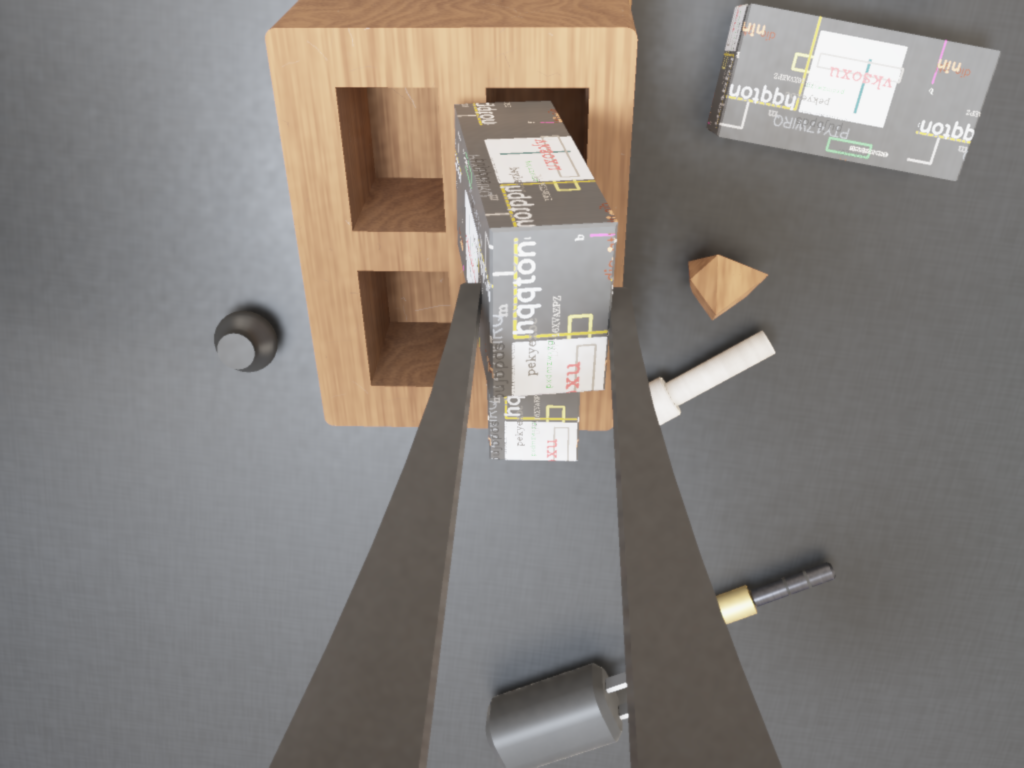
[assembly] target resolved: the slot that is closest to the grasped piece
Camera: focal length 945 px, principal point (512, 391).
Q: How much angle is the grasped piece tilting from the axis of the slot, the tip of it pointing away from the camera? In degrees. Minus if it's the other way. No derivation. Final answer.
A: 2
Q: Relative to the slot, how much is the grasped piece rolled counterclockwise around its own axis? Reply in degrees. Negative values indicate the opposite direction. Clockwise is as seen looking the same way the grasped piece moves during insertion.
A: -1
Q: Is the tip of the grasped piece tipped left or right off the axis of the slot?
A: left
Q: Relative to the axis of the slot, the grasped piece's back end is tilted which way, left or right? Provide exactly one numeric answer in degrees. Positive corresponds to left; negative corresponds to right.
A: -11
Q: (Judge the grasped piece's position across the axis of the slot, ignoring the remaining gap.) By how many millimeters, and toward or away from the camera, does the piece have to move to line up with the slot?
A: 3 mm toward the camera.
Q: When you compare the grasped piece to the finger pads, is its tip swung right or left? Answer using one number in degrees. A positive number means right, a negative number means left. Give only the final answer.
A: -11
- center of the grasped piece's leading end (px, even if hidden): (502, 174)
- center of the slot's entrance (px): (537, 163)
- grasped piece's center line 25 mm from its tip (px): (516, 216)
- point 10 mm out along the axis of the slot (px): (536, 179)
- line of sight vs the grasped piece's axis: 23°
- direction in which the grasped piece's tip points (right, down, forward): [-0.14, -0.56, 0.82]
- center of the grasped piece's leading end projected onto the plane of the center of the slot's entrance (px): (502, 170)
